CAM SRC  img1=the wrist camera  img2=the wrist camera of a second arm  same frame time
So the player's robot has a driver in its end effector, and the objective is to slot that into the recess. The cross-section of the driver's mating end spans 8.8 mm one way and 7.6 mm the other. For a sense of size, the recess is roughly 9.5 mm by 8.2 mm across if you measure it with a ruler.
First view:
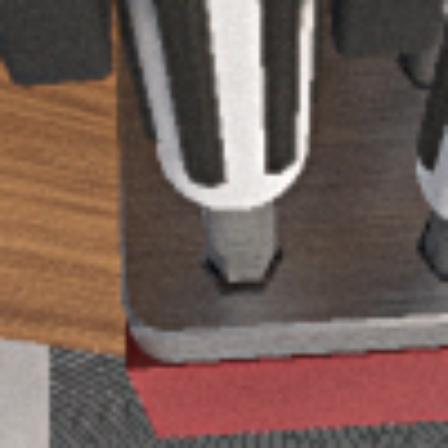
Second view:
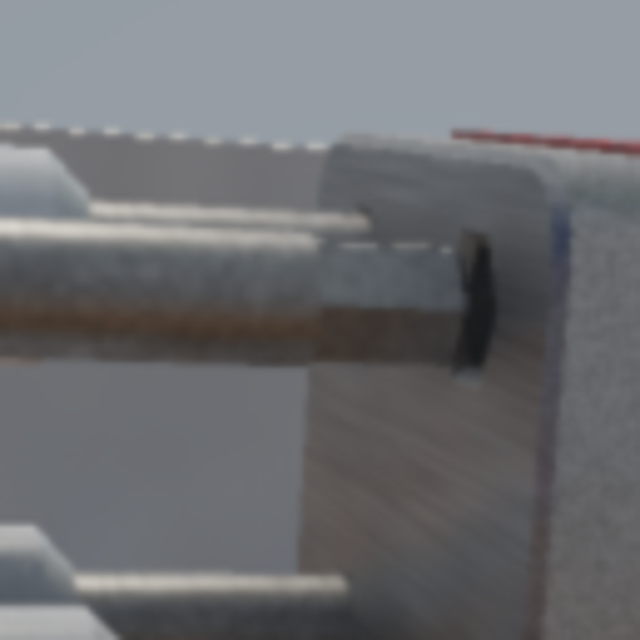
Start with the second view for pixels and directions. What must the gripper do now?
It's lined up and straight, so push it straight in.
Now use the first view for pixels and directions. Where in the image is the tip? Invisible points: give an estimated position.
x=242, y=255
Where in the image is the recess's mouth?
x=241, y=258
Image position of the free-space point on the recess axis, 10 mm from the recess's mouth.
x=238, y=230
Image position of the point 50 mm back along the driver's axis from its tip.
x=225, y=70
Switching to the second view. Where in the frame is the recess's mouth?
x=469, y=308
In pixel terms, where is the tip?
x=452, y=306
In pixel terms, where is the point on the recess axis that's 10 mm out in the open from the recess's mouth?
x=323, y=302
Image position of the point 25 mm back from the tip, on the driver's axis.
x=75, y=291
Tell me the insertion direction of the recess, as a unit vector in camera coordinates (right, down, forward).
[0.96, 0.01, 0.28]
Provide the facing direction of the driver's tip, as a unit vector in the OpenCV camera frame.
[0.96, 0.01, 0.28]
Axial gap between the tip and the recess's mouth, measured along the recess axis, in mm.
1.2 mm
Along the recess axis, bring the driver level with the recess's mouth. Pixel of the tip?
x=468, y=307
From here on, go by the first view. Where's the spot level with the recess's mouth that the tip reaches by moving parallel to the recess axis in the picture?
x=242, y=258
